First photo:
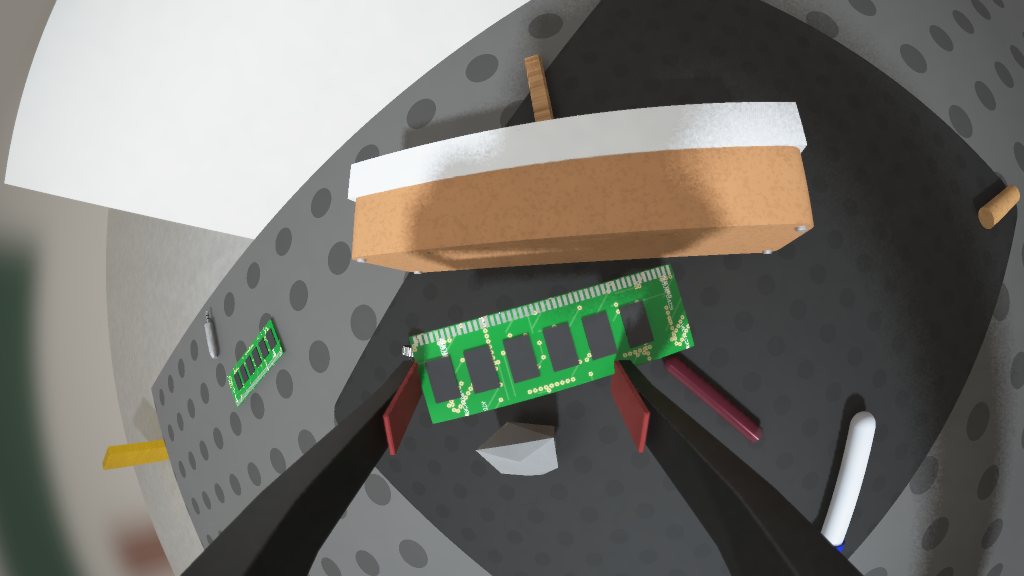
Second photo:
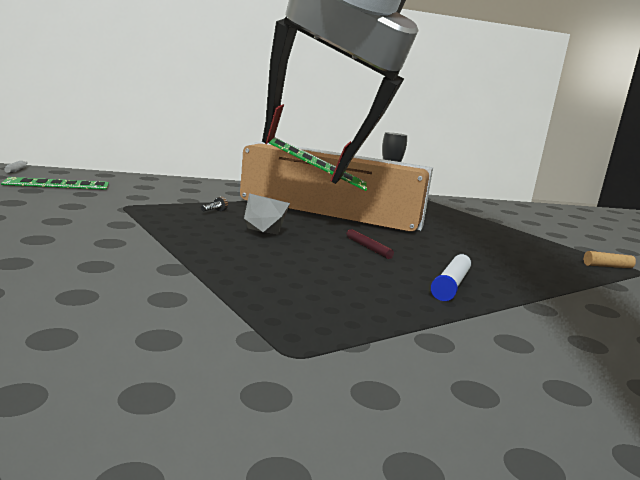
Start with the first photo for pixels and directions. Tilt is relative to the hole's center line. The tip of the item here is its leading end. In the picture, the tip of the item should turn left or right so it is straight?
right

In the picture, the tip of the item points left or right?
left

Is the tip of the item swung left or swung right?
It's swung left.

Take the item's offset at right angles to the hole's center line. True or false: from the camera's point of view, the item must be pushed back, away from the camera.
True

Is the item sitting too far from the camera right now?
No
